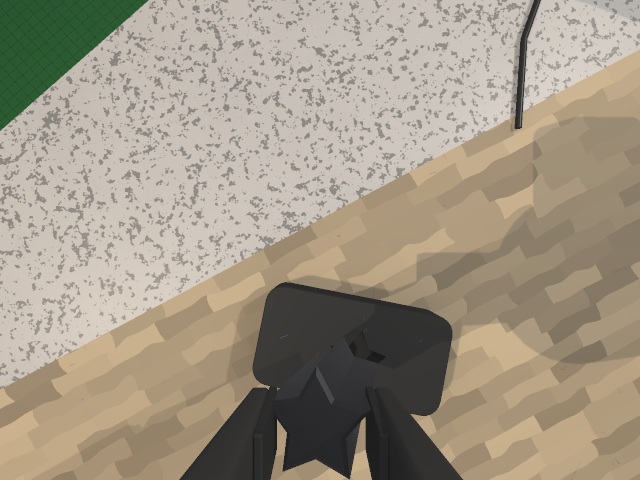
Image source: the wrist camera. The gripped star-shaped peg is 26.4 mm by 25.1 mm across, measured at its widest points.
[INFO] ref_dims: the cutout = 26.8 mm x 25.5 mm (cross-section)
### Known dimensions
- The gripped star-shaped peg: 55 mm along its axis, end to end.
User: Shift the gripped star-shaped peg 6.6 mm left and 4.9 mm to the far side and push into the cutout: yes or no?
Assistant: No. That move goes the wrong way. Swing the gripped star-shaped peg's tail end 9 degrees right and 9 degrees to the far side, pivoting on its tip. Roll it 11 degrees clockwise, as seen from its tail end. Move the gripped star-shaped peg 6.6 mm right and 4.9 mm to the far side. Then push it straight in.
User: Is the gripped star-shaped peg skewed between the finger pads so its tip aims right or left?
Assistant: Right
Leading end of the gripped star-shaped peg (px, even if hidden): (343, 371)
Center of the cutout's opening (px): (356, 360)
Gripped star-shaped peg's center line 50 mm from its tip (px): (319, 418)
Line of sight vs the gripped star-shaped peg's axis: 15 degrees
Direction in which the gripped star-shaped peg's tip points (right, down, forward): [0.19, 0.15, 0.97]
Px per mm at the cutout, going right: 2.2
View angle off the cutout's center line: 19 degrees
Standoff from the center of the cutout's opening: 22.9 mm
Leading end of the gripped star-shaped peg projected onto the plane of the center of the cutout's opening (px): (339, 354)
